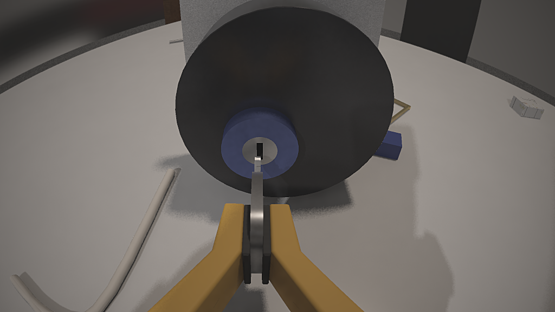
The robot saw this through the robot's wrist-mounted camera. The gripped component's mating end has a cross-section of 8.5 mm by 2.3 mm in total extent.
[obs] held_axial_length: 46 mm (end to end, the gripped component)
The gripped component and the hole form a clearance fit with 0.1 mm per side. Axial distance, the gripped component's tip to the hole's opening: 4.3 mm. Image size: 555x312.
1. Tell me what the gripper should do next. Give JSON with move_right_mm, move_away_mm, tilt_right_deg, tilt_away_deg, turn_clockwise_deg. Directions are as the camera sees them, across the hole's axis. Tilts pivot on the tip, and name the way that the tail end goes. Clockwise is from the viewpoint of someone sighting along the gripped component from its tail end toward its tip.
{"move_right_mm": 0.9, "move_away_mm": -0.2, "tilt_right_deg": 1, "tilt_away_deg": 2, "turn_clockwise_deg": -2}
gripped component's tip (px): (257, 158)
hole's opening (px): (259, 151)
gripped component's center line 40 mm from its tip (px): (256, 242)
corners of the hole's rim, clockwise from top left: (256, 142), (262, 142), (262, 159), (257, 159)
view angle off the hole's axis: 38°
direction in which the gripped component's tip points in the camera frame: [-0.04, -0.61, 0.79]
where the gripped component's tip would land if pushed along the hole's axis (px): (257, 151)
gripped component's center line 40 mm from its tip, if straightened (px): (258, 244)
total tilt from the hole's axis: 2°
